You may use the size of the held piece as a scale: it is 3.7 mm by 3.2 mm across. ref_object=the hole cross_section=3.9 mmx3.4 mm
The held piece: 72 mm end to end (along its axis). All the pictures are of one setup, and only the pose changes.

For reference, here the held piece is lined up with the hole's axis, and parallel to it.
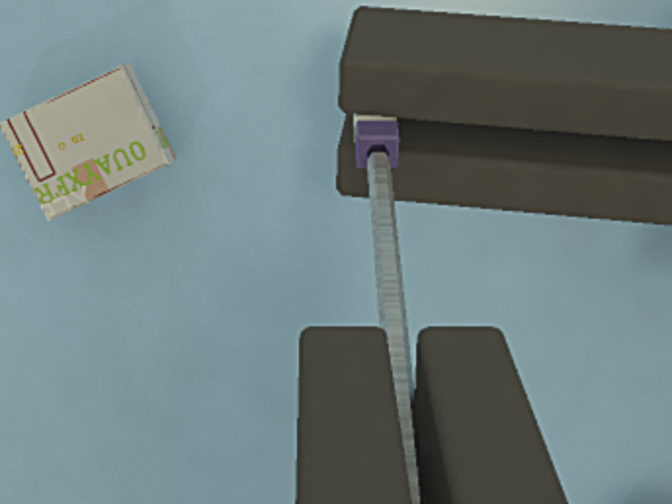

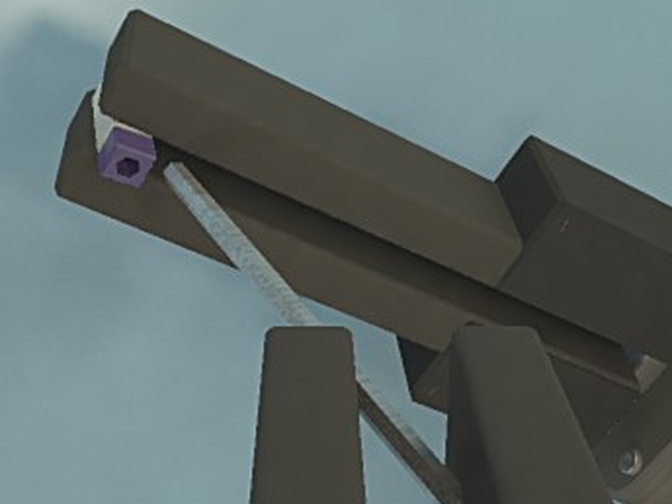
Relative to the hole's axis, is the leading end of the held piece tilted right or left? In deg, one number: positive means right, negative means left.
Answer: -19
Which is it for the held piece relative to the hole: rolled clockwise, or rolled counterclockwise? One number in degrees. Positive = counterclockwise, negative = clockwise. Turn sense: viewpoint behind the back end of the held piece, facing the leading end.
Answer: 11
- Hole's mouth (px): (128, 167)

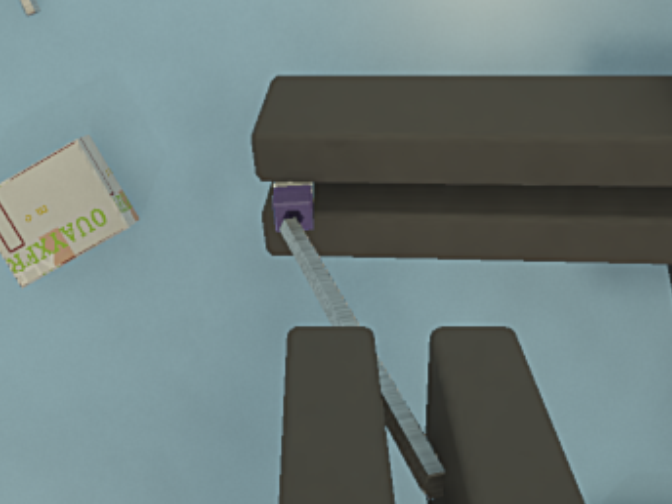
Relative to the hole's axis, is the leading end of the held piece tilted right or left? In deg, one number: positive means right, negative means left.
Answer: -13
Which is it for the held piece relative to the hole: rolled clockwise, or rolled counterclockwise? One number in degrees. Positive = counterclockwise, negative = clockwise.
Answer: -3
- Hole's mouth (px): (293, 218)

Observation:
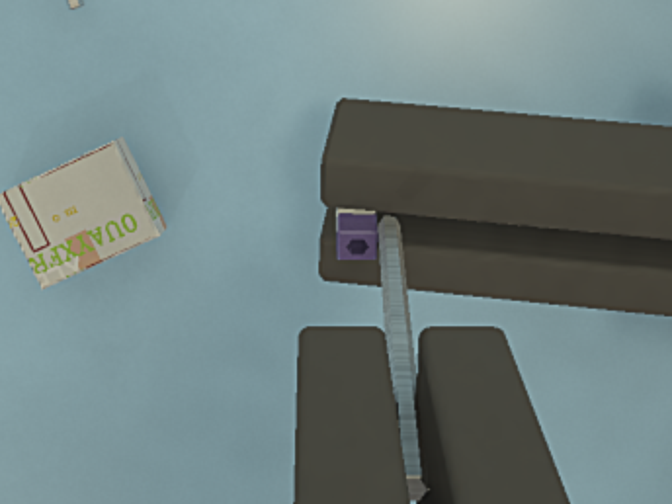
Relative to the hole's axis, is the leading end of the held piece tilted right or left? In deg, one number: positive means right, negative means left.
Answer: 1
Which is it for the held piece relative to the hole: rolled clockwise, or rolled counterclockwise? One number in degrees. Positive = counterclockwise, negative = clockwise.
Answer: 0
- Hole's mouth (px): (357, 246)

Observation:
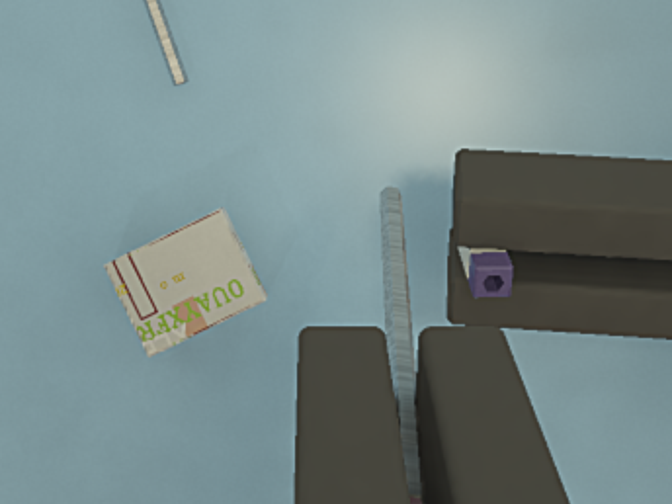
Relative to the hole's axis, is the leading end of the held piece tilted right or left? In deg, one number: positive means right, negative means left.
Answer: 4
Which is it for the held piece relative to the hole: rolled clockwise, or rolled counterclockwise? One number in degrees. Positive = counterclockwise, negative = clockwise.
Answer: -10
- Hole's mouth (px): (493, 283)

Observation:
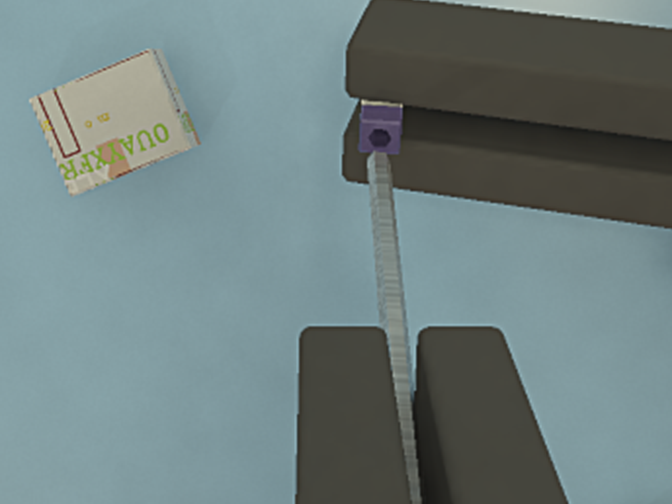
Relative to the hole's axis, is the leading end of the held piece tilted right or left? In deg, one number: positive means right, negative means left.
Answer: -5
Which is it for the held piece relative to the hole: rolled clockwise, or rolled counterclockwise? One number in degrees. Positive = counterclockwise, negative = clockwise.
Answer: -3
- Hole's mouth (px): (379, 138)
